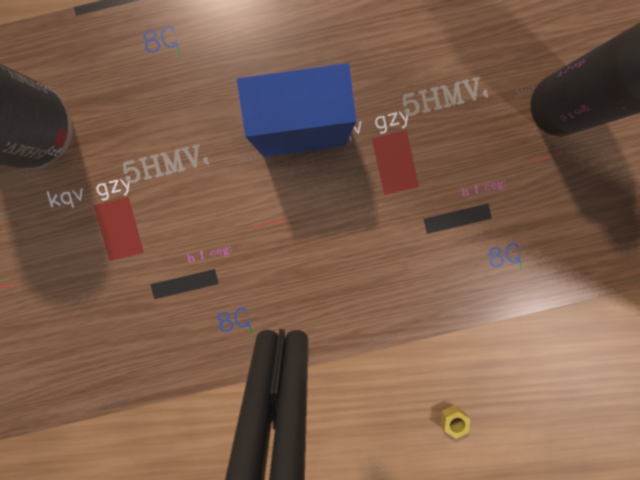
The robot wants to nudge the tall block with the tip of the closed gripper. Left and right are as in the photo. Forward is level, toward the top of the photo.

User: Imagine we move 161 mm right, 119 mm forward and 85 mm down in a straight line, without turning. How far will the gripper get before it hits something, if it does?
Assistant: All the way
